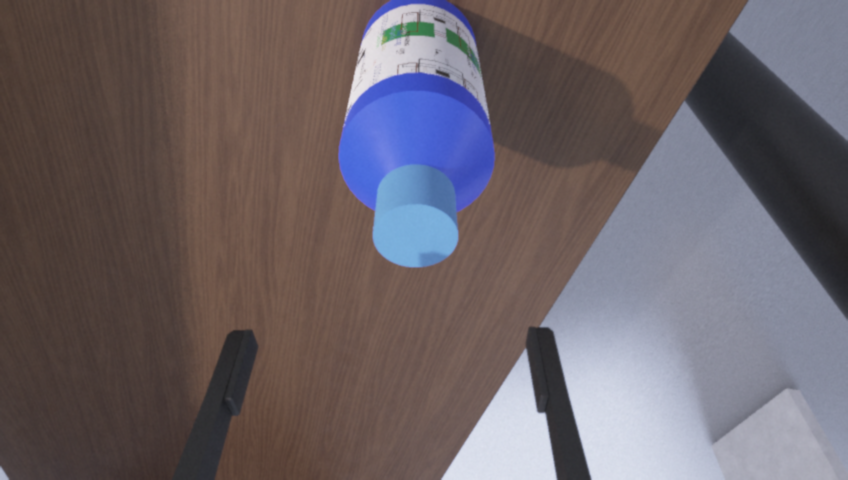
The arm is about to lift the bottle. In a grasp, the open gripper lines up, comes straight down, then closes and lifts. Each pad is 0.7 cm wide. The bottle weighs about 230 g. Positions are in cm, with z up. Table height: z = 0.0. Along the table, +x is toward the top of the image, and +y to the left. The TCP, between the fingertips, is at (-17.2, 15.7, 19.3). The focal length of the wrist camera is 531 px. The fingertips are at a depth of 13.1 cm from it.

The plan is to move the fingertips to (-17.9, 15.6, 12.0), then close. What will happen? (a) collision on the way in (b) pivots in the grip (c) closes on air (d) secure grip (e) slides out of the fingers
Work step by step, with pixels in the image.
Open fingertips: (310, 185) and (497, 182)
Their height above the table: 12.0 cm
Way in: clear.
The fingers overlap it by 2.4 cm from their tips.
Width at the pads: 2.8 cm
Once gripped, the pads press on it about 20° from head-on.
Weight: about 230 g
Center of mass: (417, 109), 0.4 cm horizontally from the middle of where it's gripped
The pads can hold that.
Answer: d

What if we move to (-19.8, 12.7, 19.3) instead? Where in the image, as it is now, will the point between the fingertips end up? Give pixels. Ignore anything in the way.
(503, 393)

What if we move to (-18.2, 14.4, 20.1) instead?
(443, 387)

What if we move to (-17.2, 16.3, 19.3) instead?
(366, 335)

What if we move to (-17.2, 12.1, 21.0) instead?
(548, 399)
